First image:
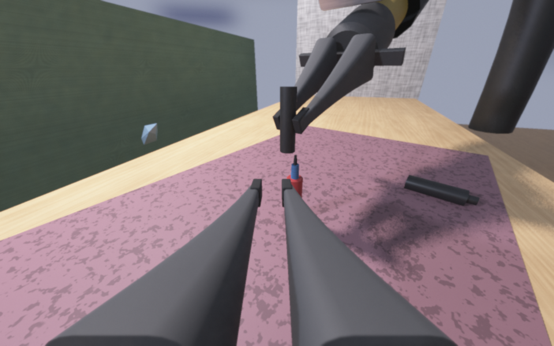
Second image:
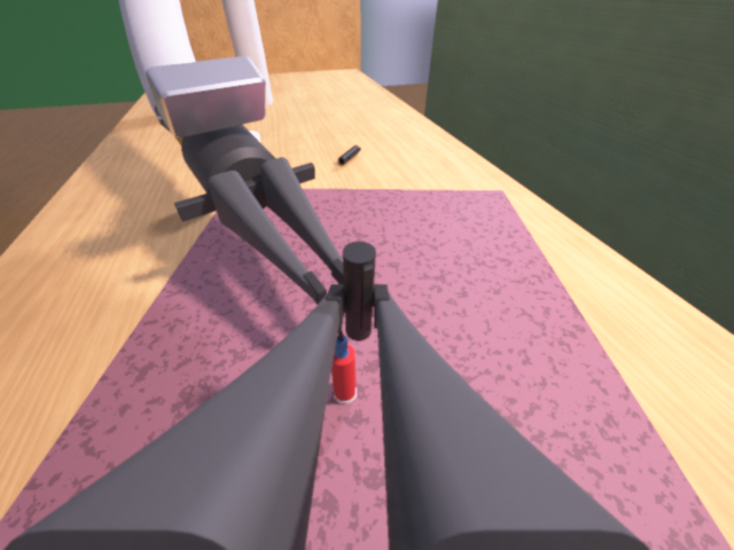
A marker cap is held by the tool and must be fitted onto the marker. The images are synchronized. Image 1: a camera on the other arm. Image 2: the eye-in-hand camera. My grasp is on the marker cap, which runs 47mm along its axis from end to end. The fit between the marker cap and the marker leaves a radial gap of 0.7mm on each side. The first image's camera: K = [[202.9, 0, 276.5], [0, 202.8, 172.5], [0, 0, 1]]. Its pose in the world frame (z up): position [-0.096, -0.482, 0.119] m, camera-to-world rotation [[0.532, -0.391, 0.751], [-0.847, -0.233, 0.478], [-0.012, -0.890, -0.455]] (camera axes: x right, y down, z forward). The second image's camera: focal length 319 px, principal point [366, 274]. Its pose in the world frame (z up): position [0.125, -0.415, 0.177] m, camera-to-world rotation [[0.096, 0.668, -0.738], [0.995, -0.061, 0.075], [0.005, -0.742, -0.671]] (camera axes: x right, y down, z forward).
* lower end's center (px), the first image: [287, 151]
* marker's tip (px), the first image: [295, 155]
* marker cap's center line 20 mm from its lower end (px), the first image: [287, 125]
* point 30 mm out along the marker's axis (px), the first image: [296, 114]
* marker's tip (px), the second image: [339, 329]
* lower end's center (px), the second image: [358, 330]
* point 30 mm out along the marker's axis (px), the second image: [336, 281]
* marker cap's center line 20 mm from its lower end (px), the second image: [358, 301]
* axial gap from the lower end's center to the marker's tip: 0.08 cm
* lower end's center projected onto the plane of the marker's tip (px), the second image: [358, 331]
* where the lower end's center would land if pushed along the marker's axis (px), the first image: [287, 152]
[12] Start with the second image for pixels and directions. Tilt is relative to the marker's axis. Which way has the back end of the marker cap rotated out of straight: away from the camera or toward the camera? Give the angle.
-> Toward the camera, 2°
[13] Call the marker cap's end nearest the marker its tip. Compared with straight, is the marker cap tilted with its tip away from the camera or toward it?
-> It's tilted with its tip away from the camera.
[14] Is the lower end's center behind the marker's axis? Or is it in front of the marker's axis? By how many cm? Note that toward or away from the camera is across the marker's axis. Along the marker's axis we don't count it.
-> in front, 0.22 cm
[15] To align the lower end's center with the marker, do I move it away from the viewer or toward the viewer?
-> away
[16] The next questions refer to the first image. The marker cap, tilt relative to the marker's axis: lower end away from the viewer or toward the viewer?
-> toward
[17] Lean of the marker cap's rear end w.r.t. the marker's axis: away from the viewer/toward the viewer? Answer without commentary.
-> away
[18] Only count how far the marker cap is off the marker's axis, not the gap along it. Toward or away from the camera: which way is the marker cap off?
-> Away from the camera
